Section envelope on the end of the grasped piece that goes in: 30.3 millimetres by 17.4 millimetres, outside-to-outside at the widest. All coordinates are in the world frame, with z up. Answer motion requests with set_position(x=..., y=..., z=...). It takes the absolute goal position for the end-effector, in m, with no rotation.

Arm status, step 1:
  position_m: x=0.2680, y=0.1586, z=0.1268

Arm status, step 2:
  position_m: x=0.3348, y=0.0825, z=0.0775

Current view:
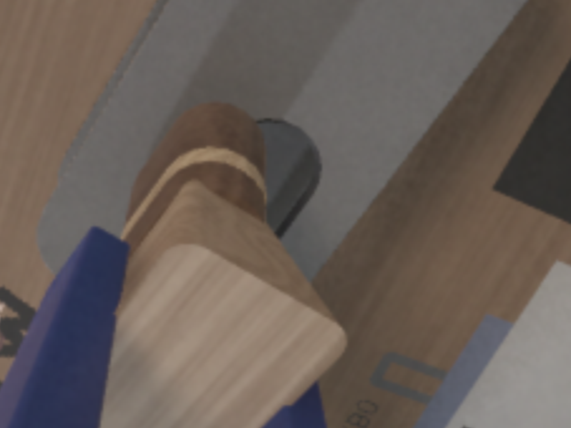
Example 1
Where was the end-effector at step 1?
x=0.2680, y=0.1586, z=0.1268
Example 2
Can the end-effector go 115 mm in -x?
set_position(x=0.2198, y=0.0825, z=0.0775)
